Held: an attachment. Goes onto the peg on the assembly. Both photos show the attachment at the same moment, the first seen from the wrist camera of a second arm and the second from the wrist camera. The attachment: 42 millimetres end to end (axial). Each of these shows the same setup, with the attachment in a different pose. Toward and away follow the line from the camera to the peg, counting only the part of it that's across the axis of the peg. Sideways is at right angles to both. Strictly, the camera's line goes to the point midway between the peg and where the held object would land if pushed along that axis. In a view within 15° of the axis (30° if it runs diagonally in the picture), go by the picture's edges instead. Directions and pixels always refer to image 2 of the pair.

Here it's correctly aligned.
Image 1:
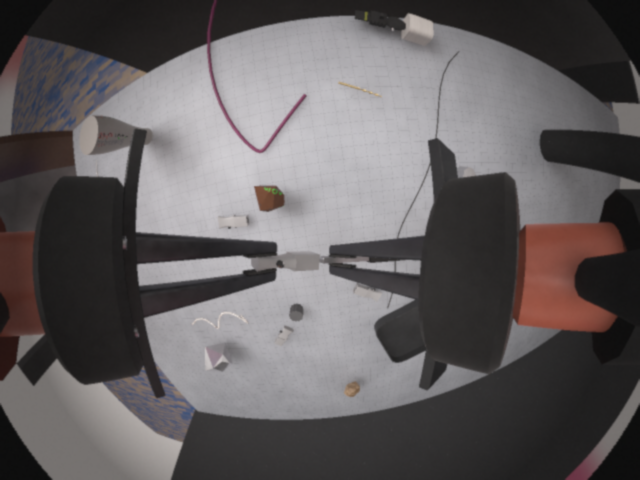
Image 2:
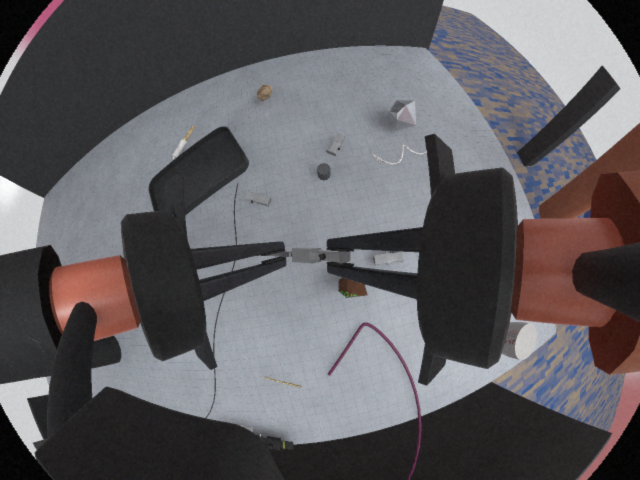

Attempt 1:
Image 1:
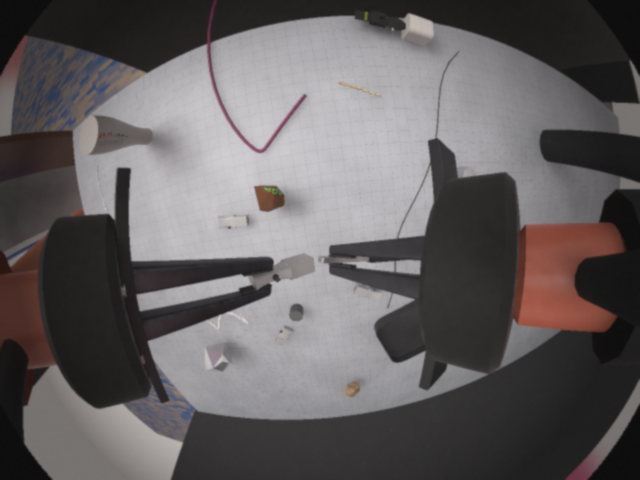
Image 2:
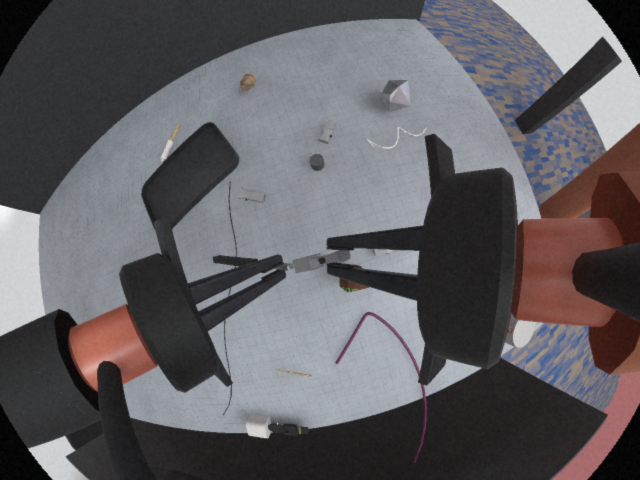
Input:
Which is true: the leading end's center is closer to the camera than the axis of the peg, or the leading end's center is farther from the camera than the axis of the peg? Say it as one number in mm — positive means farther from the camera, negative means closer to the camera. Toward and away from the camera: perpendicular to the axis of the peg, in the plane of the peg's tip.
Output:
1.4
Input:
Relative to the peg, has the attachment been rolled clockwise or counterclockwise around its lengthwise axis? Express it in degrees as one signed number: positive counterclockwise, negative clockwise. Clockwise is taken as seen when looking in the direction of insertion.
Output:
-3
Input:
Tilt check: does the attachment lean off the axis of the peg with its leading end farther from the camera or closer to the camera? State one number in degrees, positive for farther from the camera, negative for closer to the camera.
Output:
5
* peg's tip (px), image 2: (291, 267)

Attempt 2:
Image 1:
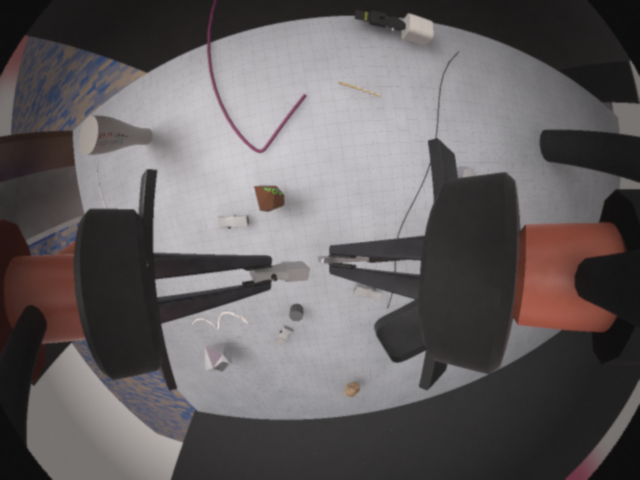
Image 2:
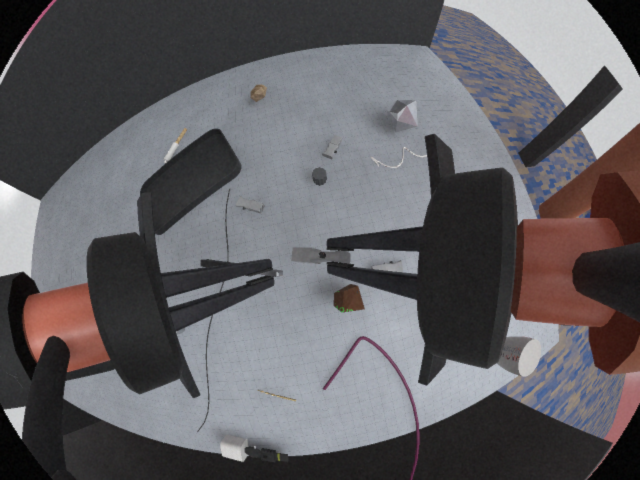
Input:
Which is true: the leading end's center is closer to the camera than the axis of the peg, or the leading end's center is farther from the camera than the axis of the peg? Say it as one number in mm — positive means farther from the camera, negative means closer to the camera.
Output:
17.1
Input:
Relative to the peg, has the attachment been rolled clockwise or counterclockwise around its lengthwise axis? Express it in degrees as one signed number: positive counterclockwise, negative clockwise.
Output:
-12
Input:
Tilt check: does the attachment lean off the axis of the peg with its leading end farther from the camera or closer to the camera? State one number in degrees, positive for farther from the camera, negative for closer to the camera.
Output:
0
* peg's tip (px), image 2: (280, 273)

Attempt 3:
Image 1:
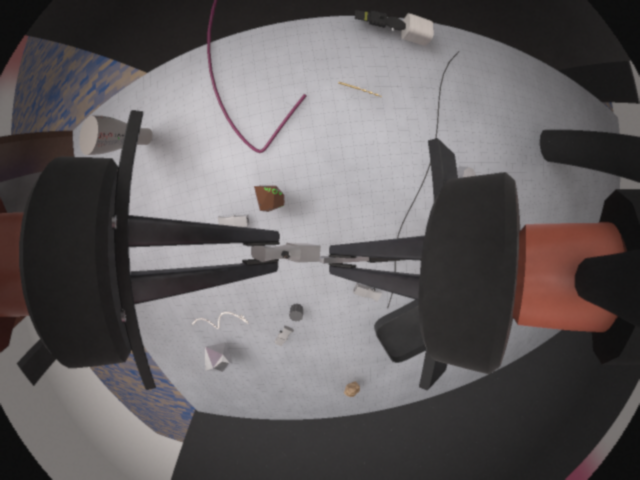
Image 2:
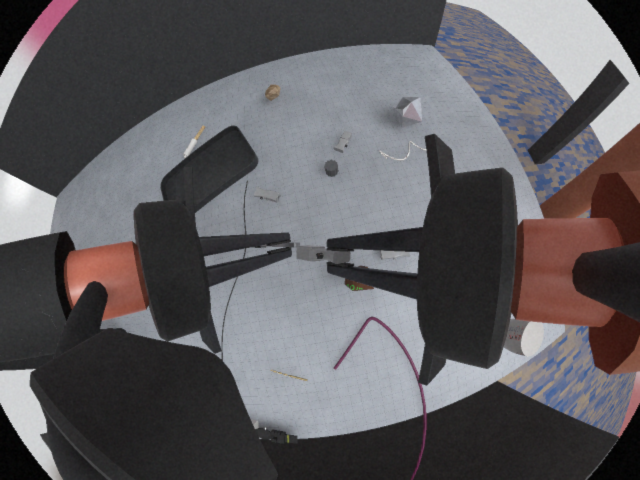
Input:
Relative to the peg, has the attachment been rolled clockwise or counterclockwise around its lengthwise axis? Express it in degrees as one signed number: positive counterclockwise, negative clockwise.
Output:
0
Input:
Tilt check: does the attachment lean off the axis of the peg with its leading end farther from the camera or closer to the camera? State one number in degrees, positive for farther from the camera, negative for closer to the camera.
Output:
11
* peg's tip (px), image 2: (297, 244)

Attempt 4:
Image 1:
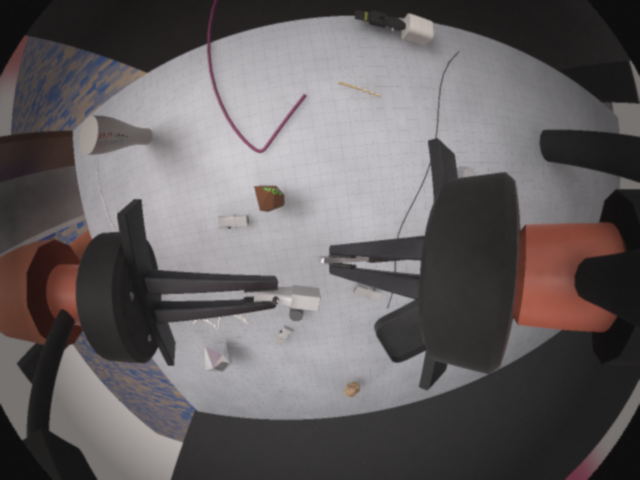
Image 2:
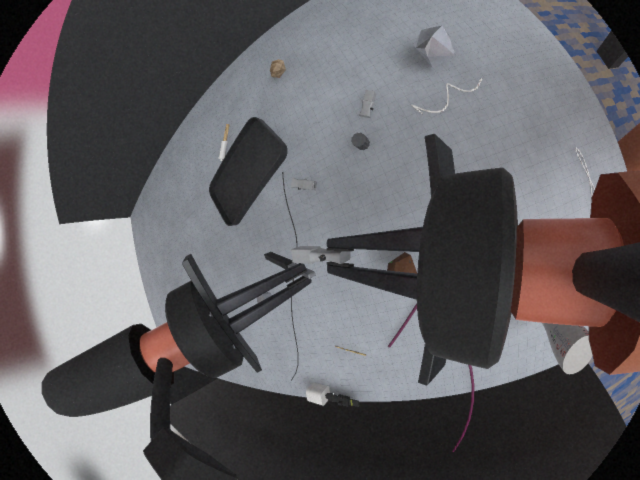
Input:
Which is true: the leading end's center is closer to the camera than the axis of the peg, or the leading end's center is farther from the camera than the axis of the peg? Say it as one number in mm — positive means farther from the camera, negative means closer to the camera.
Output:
-24.0
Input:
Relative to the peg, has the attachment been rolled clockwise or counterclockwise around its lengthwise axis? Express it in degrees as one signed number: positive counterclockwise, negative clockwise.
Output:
-12
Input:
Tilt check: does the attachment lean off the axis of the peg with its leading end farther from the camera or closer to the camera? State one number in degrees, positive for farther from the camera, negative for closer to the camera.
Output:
-22
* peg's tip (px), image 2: (312, 275)
